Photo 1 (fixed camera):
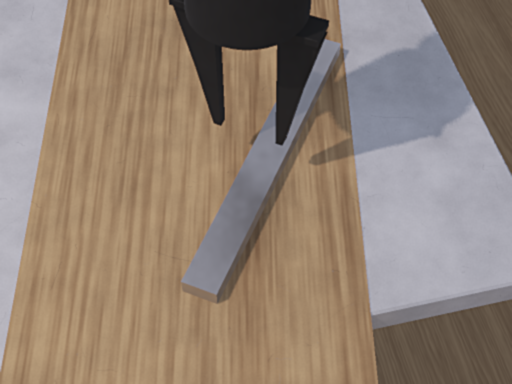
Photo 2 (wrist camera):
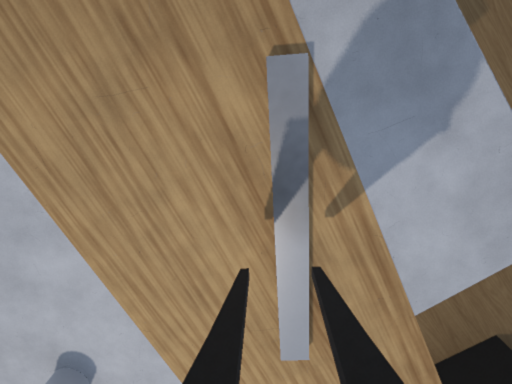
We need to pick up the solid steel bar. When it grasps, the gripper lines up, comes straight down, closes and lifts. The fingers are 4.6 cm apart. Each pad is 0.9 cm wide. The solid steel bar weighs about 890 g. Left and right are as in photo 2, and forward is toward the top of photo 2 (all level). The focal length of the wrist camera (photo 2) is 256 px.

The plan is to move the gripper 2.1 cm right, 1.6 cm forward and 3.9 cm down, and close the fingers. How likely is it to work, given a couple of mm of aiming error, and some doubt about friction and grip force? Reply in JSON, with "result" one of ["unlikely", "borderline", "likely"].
{"result": "borderline"}
